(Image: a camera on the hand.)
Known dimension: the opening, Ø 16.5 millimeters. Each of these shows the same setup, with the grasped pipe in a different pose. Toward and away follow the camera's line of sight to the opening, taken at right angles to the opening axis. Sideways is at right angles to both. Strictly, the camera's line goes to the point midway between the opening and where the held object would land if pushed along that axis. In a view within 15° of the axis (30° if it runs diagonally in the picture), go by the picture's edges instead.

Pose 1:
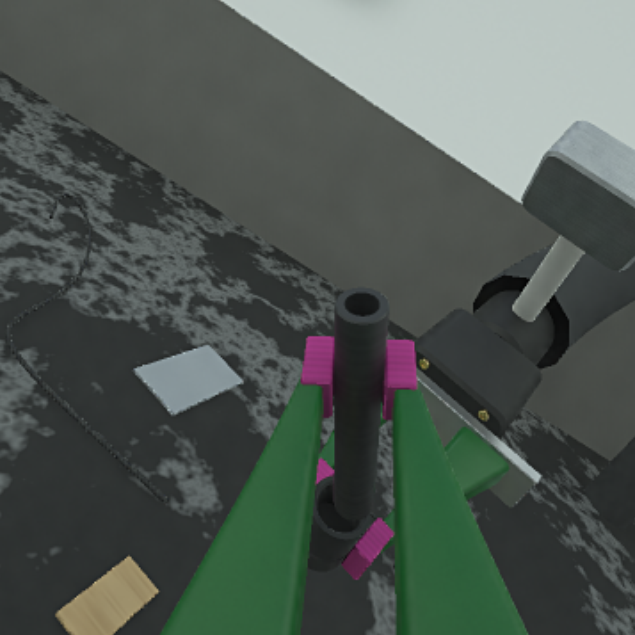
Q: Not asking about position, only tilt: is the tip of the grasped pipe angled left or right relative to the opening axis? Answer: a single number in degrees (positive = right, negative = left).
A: 16
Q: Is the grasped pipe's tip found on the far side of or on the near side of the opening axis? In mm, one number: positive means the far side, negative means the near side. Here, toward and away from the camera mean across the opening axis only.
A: -4.1

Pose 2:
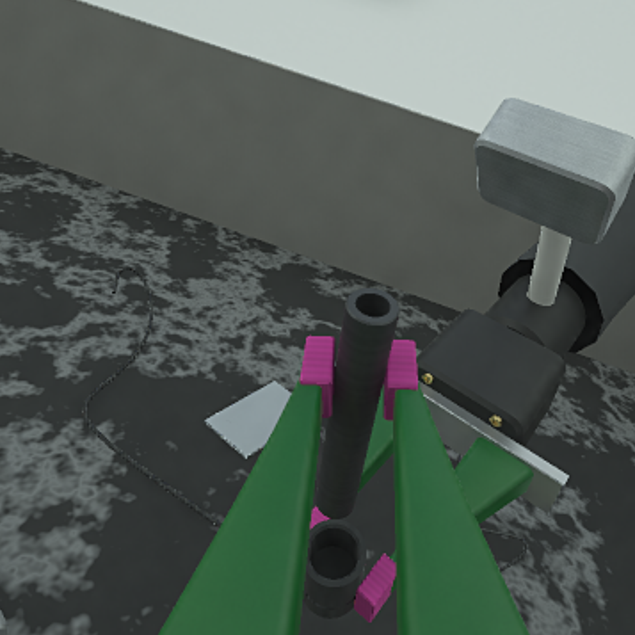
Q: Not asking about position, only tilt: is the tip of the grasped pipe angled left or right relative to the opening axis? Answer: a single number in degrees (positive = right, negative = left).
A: -3
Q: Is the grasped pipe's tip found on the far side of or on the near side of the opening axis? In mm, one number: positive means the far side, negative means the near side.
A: 5.2
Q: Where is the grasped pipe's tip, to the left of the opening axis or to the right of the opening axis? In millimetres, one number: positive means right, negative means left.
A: -1.1

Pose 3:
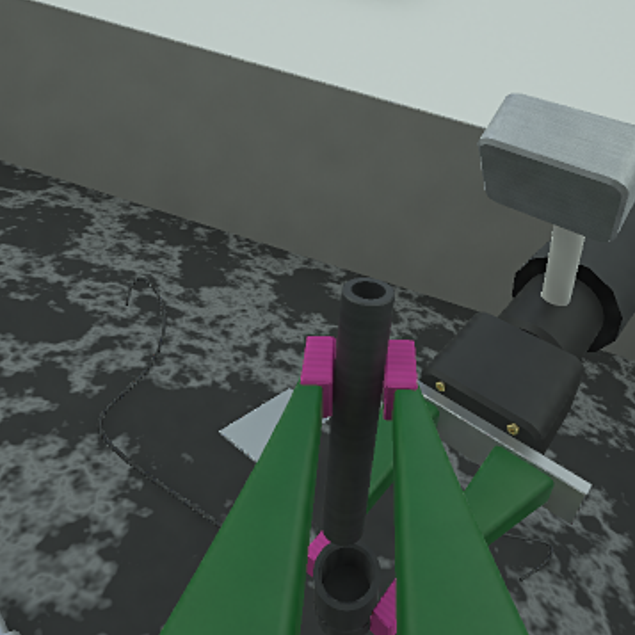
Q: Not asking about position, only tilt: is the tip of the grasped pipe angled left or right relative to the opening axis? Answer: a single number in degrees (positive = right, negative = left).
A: -3
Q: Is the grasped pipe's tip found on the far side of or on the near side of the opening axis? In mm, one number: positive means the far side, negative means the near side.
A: 3.1
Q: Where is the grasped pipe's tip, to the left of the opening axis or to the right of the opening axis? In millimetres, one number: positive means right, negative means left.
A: -1.6

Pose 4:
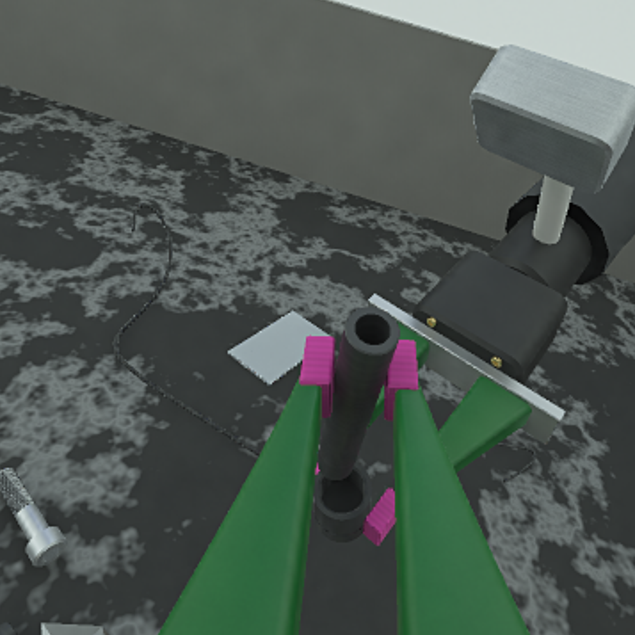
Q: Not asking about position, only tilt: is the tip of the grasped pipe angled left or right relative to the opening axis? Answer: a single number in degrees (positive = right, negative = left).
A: -6
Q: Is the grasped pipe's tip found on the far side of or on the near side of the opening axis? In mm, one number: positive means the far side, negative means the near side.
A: 0.6
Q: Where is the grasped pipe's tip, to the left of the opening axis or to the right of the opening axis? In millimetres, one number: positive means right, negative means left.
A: -2.3
